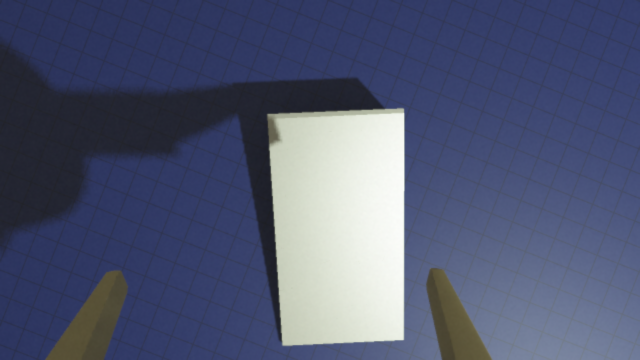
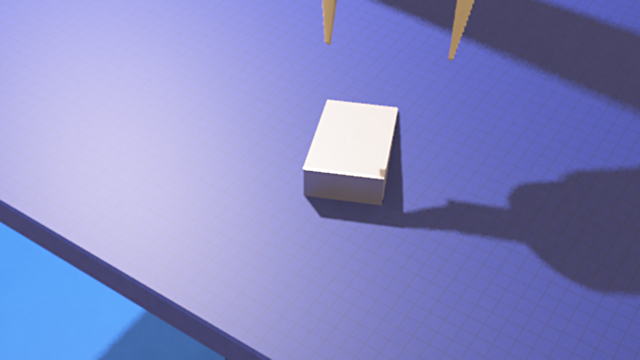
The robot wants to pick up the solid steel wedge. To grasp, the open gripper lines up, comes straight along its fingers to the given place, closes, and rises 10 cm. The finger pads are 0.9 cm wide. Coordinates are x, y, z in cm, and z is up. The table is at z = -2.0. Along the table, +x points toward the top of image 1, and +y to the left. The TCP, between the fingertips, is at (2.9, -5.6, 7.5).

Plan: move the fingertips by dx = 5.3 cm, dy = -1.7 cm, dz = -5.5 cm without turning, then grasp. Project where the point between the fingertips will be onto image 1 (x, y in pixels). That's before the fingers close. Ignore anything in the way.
(331, 111)

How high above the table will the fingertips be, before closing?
4.0 cm

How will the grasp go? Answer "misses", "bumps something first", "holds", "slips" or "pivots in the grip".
misses
